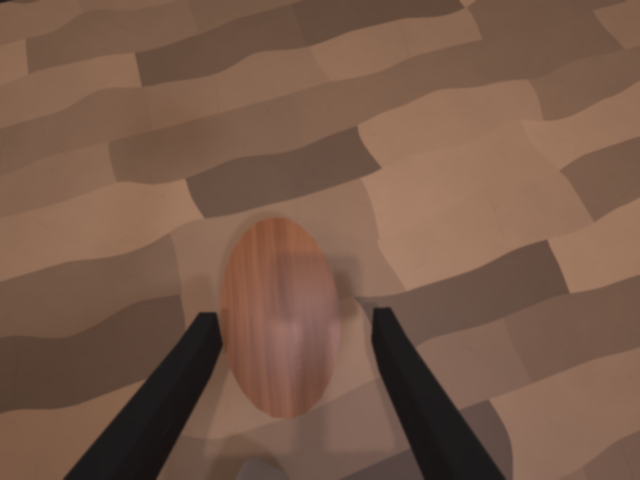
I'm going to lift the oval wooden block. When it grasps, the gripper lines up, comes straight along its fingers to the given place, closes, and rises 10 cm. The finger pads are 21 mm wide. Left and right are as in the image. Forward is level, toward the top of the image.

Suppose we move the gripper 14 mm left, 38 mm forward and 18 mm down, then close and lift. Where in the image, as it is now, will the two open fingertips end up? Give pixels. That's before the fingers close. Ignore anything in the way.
(212, 259) and (339, 256)

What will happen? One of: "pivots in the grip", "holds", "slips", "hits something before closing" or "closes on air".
holds
